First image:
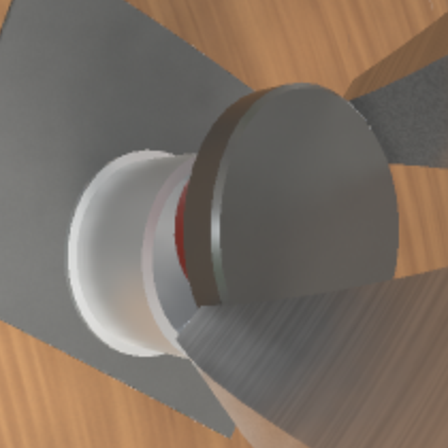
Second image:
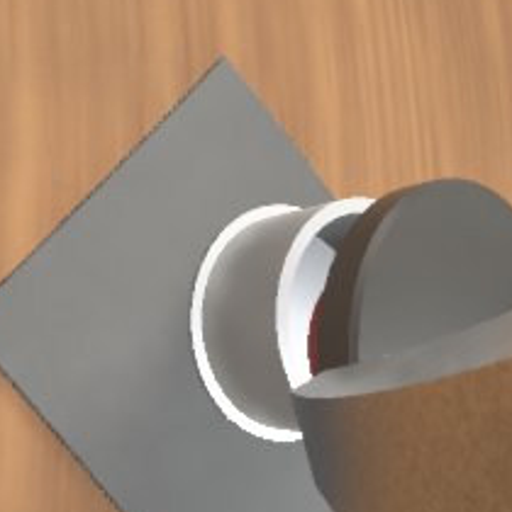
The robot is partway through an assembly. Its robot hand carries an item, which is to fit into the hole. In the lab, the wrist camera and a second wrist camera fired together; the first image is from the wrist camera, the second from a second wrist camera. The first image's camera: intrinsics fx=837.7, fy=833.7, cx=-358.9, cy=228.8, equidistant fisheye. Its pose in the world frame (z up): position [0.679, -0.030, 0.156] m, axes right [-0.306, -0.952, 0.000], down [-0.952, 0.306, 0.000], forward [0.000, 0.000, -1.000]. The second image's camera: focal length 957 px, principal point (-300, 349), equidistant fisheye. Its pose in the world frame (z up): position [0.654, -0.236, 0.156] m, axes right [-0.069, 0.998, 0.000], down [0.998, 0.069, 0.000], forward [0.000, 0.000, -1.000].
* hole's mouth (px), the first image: (224, 257)
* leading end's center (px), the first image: (229, 230)
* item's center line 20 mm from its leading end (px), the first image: (301, 230)
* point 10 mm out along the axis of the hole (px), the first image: (257, 258)
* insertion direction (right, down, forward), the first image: [0.00, 0.00, 1.00]
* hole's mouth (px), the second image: (369, 318)
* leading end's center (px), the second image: (370, 347)
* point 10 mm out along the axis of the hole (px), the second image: (408, 317)
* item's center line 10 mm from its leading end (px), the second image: (409, 347)
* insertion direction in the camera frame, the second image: [0.00, 0.00, 1.00]
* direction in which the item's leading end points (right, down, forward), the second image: [0.00, 0.00, 1.00]
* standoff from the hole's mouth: 2.0 mm
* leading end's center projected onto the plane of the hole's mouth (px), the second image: (363, 347)
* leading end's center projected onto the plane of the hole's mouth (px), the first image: (223, 230)
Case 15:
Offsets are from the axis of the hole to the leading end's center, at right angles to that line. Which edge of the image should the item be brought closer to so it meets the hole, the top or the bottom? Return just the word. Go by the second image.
top
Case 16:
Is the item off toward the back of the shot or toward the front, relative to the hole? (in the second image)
Toward the front
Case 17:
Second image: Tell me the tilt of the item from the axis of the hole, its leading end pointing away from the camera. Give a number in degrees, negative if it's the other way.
0.0
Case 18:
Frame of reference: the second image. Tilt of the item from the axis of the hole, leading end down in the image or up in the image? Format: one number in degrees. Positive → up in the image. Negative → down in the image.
0.0
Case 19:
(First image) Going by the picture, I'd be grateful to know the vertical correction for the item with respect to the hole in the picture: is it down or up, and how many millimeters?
Down, 4.9 mm
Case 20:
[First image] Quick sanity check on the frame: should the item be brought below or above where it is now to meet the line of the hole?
Below
